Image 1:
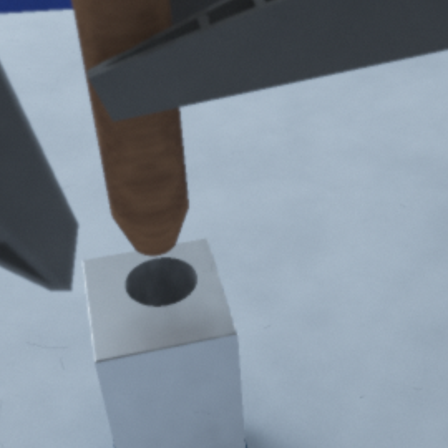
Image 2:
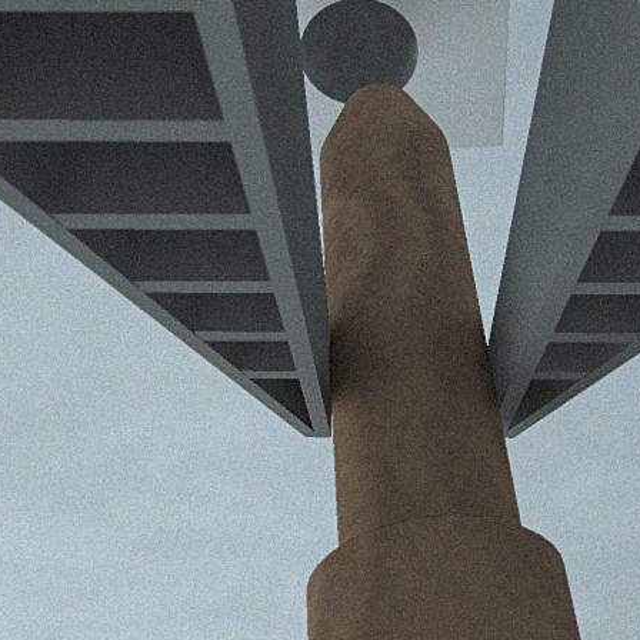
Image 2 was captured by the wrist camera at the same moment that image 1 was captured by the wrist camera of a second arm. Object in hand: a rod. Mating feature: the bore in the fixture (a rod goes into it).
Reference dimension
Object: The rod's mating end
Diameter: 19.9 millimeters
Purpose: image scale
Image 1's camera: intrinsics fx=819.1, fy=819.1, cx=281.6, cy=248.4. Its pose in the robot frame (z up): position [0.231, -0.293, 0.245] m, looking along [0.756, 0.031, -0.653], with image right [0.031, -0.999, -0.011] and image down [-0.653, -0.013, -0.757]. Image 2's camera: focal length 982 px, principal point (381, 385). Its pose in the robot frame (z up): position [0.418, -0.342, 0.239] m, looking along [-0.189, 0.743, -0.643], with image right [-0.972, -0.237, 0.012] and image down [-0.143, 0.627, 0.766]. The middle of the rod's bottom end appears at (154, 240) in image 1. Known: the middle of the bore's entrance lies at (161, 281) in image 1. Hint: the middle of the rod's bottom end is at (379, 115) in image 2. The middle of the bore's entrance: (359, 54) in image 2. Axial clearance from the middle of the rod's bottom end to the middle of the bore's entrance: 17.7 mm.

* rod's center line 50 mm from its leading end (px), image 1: (132, 77)
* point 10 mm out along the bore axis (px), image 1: (157, 254)
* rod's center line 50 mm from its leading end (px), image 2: (406, 346)
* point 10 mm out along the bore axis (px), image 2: (358, 87)
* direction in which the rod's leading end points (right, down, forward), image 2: [-0.07, -0.76, 0.65]
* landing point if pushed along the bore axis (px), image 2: (378, 54)
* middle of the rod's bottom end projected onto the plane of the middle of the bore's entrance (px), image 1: (161, 289)

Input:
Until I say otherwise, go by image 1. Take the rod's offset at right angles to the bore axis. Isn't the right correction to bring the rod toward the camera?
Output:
No

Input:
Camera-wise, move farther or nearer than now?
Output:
Farther

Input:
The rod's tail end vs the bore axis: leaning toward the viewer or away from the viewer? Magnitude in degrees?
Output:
toward, 3 degrees

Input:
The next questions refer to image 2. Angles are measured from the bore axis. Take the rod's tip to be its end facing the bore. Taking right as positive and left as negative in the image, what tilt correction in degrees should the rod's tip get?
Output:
3°
